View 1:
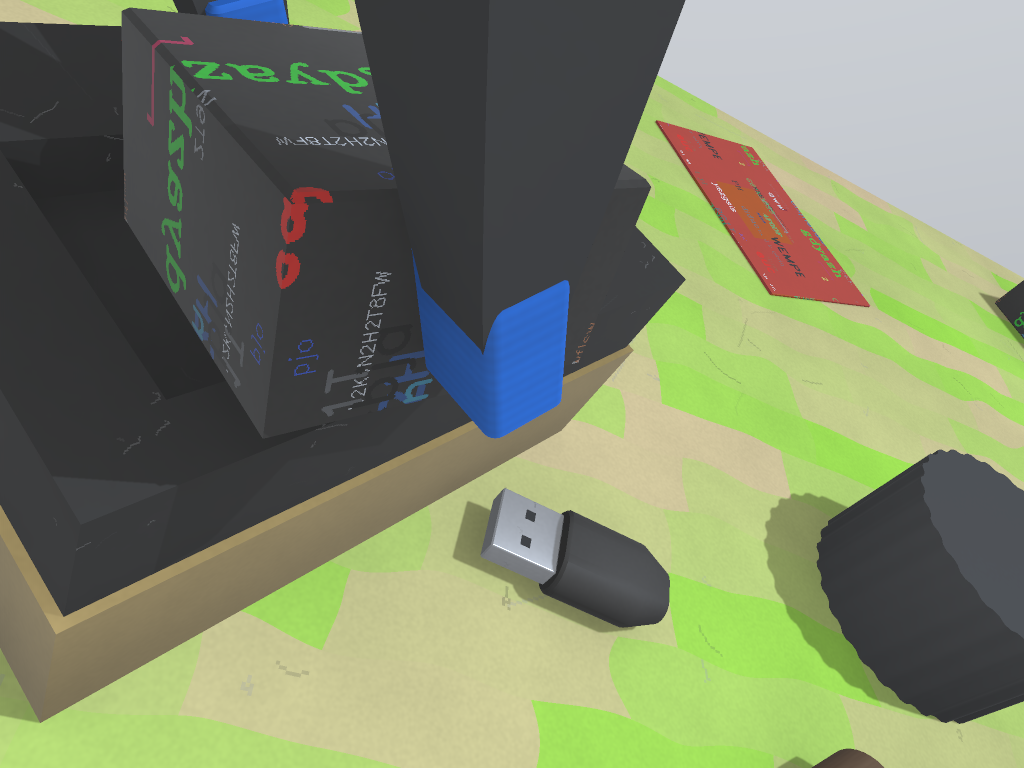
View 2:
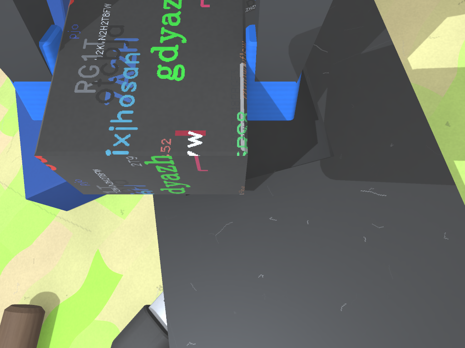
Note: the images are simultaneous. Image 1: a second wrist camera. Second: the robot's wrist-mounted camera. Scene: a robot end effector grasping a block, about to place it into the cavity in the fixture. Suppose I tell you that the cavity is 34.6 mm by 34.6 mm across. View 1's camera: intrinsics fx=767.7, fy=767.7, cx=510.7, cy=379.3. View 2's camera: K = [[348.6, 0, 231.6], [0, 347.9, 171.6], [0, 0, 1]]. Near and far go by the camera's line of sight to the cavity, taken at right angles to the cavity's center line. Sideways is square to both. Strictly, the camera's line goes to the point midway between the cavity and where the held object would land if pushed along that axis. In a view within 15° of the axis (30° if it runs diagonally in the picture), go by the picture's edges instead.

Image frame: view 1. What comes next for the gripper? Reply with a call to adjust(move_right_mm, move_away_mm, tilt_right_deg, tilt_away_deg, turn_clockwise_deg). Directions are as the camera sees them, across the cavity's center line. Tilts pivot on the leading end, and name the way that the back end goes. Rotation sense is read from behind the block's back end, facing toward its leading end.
adjust(-13.3, 9.8, 11, -10, -10)
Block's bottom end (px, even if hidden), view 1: [354, 295]
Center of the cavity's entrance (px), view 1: [237, 235]
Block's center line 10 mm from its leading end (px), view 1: [371, 207]
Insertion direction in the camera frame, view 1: [-0.46, 0.60, 0.66]
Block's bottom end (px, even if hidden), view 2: [169, 125]
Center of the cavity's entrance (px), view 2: [242, 111]
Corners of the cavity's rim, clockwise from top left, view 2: [168, 74], [294, 32], [334, 156], [185, 195]
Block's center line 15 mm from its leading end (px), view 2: [156, 86]
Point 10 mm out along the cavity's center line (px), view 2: [231, 89]
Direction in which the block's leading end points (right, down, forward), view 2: [0.00, 0.37, 0.93]
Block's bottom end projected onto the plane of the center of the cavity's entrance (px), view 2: [181, 137]
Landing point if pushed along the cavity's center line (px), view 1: [334, 338]
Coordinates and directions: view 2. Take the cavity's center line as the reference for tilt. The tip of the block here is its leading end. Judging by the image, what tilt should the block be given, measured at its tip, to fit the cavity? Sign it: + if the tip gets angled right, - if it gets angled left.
14°
